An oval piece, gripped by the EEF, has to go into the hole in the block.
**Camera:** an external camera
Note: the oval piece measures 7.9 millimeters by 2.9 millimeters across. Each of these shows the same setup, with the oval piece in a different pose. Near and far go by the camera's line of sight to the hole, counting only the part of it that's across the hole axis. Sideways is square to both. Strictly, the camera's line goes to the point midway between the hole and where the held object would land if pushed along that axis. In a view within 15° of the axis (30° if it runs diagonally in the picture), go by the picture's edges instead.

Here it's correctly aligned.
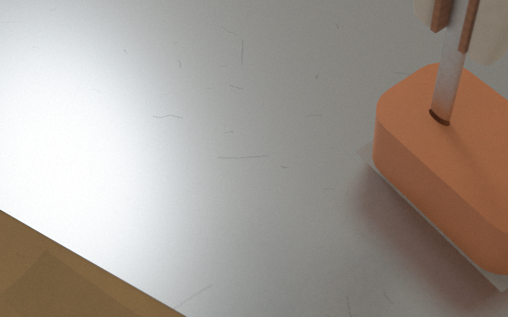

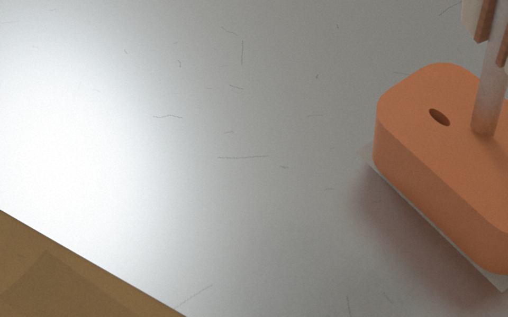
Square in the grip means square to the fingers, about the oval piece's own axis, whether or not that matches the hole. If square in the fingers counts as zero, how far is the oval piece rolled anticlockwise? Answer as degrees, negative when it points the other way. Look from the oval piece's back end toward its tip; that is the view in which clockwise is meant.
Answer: 28

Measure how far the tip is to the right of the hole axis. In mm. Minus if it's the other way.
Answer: 13.0

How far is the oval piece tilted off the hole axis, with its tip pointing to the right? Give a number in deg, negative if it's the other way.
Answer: 3

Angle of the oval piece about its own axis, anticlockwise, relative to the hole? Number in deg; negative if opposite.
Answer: 15

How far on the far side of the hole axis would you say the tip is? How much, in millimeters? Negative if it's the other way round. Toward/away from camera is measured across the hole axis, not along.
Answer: -2.2

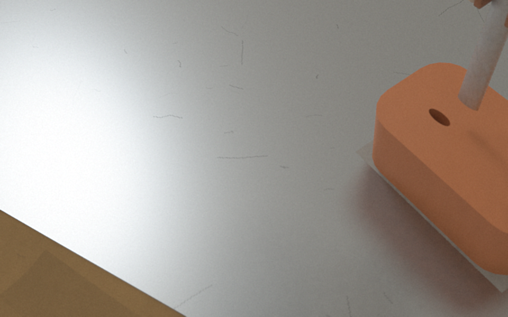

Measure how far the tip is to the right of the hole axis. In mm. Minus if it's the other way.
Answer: 7.1

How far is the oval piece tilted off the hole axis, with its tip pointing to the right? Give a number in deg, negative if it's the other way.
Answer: -4

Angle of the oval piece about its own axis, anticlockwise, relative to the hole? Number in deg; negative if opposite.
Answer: -1
